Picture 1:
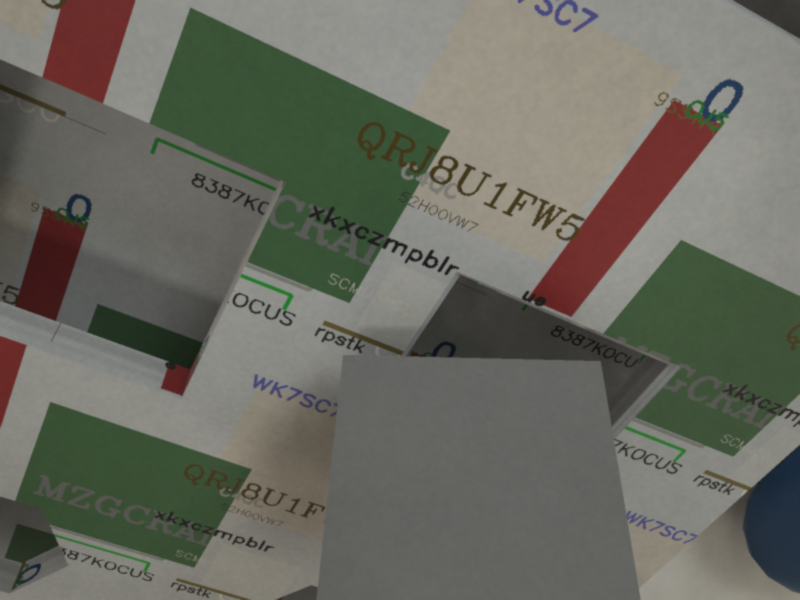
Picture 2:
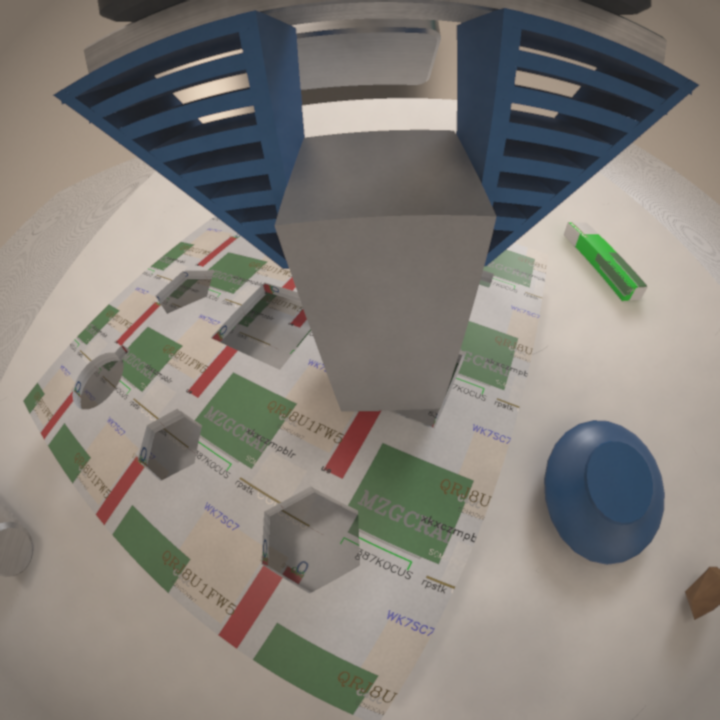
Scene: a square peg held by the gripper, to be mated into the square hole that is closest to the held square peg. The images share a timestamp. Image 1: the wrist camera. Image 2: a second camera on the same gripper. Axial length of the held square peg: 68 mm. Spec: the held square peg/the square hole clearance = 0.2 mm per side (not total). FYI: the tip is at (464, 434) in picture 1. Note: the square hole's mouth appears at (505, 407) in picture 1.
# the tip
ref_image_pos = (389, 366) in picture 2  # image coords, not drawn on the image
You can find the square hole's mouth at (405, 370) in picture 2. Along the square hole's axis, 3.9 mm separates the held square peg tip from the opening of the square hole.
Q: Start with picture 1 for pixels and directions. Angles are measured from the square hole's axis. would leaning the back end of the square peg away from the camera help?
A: no
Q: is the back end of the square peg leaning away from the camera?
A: yes
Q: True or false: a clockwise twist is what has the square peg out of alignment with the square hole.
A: False
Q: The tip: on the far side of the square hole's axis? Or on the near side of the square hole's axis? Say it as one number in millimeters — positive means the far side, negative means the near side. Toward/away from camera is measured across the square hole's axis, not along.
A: 0
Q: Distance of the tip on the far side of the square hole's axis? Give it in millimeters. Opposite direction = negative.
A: 0
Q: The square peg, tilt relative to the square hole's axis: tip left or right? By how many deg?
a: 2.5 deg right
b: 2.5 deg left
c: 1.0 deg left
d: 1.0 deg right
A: a
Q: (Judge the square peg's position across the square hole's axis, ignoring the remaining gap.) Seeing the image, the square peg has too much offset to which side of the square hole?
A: The left
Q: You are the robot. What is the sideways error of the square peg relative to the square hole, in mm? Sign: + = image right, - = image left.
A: -5 mm
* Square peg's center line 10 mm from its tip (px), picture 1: (466, 502)
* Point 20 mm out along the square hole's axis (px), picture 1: (520, 532)
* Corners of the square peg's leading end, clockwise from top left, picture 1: (342, 354), (600, 361), (566, 500), (353, 494)
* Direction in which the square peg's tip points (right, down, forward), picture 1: [0.04, -0.71, 0.70]
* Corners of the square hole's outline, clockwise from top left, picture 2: (383, 325), (463, 353), (432, 425), (342, 388)
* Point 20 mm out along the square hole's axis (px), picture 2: (409, 328)
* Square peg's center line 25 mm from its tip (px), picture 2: (388, 318)
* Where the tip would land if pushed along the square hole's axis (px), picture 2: (389, 373)
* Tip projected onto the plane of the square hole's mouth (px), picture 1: (463, 413)
